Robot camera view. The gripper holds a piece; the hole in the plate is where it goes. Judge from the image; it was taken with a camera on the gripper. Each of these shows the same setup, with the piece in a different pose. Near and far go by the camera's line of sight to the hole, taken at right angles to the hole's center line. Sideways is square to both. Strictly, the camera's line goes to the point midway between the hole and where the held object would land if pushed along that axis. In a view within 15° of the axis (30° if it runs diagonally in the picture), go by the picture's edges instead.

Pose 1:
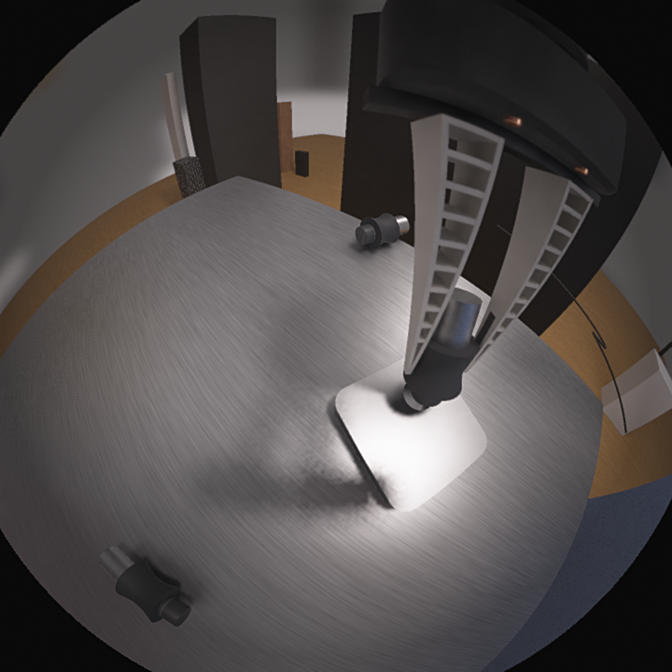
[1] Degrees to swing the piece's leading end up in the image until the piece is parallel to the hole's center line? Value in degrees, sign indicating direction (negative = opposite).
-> 26
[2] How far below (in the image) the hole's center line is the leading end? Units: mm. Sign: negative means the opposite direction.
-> 5

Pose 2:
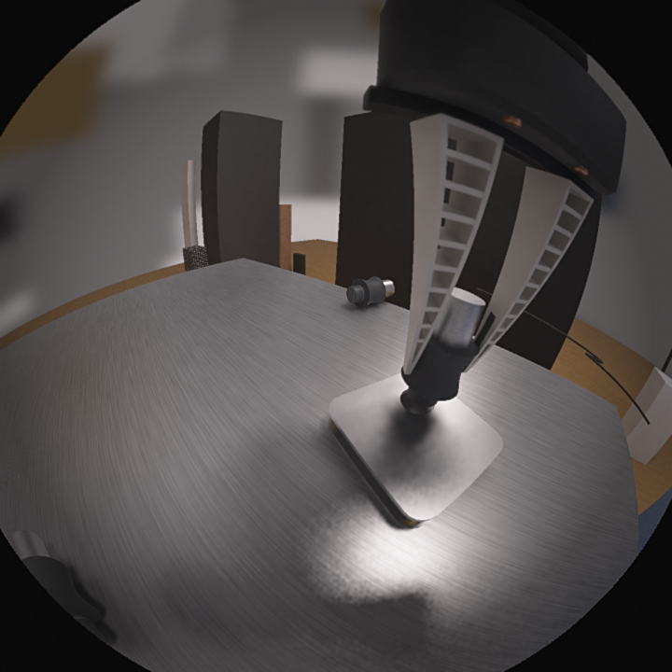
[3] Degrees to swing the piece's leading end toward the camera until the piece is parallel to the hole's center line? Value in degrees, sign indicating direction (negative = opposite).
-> -3
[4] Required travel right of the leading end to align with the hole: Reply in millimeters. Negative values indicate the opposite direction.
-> -2
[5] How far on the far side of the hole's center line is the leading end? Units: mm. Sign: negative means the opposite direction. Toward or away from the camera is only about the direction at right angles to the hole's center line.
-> -1

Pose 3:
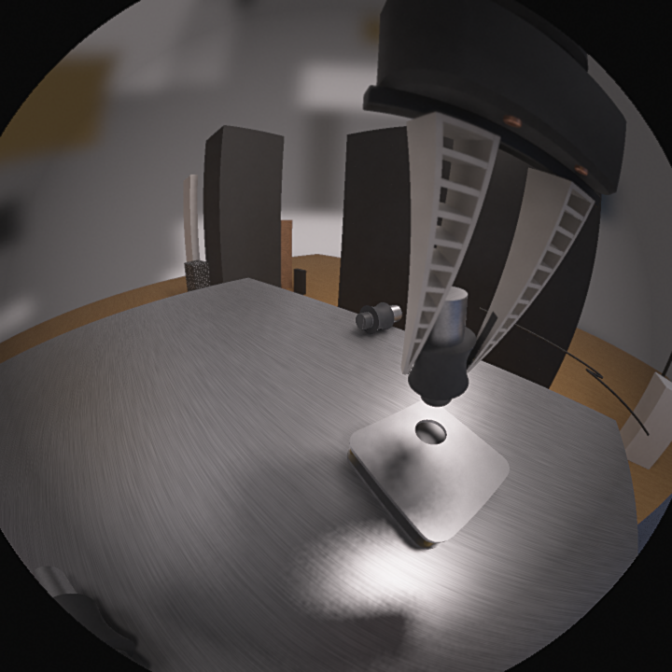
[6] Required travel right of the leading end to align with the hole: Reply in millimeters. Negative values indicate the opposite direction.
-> 6
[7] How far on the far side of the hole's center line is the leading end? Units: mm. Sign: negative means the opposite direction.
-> 3

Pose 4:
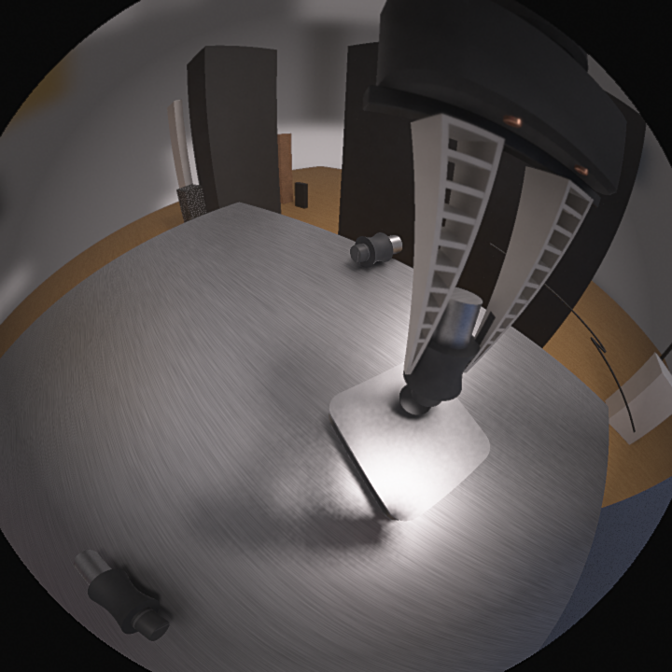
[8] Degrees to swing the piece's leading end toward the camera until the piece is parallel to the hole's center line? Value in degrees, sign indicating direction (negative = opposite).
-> -14
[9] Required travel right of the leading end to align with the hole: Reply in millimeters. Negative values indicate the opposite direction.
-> -4

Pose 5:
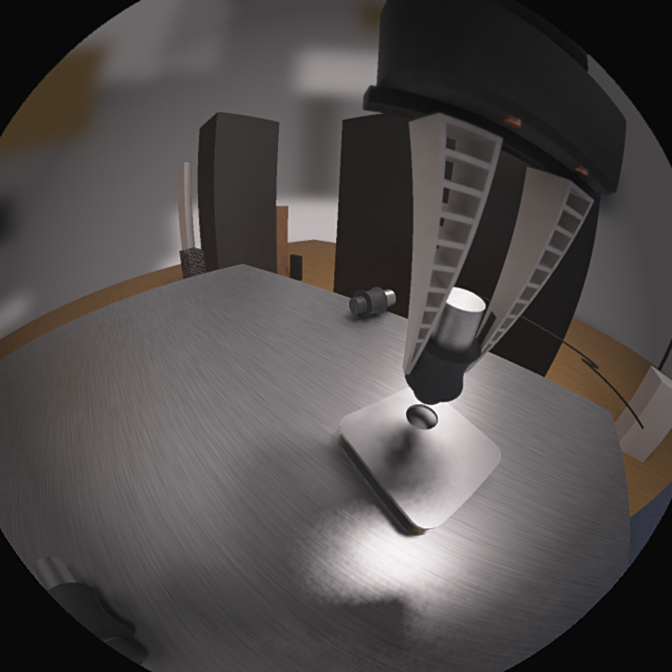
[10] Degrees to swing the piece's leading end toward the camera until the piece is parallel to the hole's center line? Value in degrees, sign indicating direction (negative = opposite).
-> 6
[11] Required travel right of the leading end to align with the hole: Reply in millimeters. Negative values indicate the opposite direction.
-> 2
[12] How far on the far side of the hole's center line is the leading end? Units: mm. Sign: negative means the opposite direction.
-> 1

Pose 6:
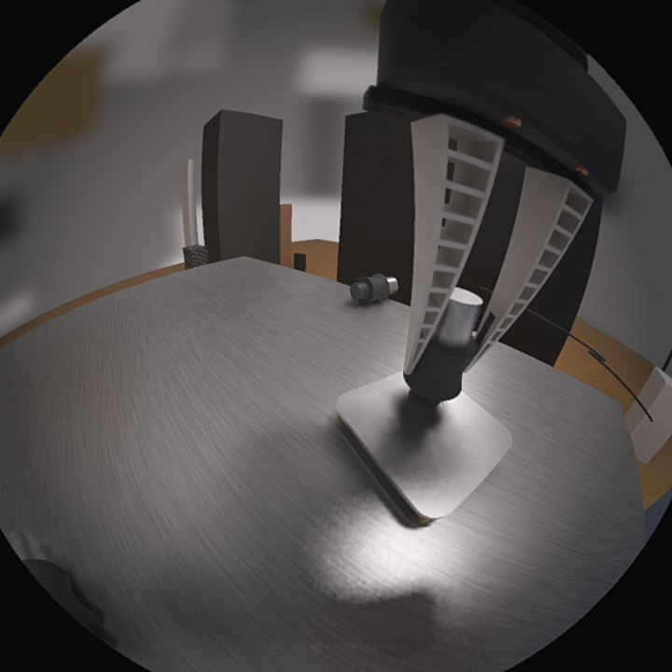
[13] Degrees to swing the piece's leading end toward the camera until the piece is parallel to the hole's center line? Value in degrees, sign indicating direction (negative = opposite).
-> 0
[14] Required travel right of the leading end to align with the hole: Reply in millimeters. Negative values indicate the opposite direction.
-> 0
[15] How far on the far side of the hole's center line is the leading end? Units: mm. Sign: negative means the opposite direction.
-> 0

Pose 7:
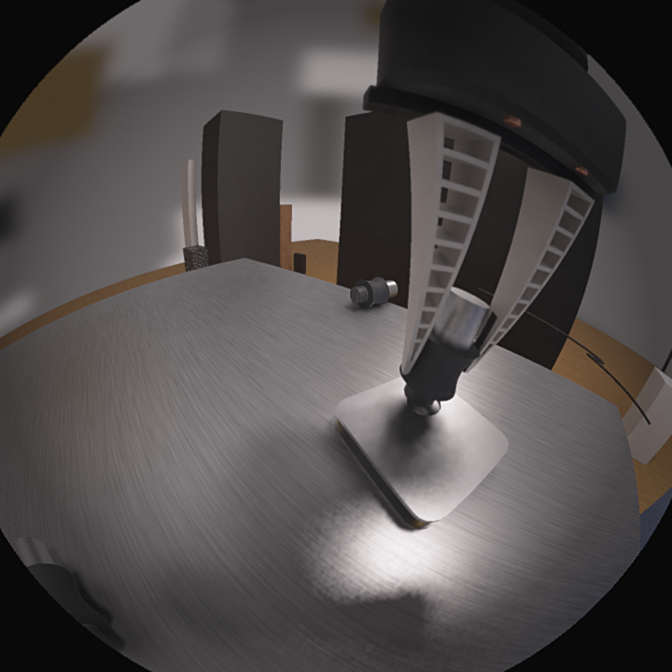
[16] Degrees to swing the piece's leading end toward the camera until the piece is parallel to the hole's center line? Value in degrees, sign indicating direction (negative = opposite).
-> -6
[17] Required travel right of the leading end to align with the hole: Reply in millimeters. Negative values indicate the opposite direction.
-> 5
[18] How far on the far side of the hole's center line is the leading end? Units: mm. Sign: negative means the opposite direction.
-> -3

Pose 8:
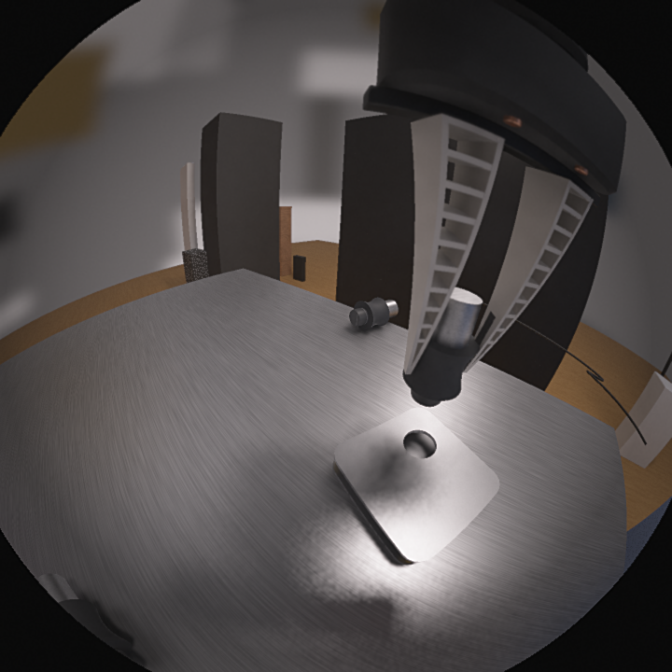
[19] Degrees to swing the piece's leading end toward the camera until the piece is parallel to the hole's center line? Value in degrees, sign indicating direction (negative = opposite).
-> -1
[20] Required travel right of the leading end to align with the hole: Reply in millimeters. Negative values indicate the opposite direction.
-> 10
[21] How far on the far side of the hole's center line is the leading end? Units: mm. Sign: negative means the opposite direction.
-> 12
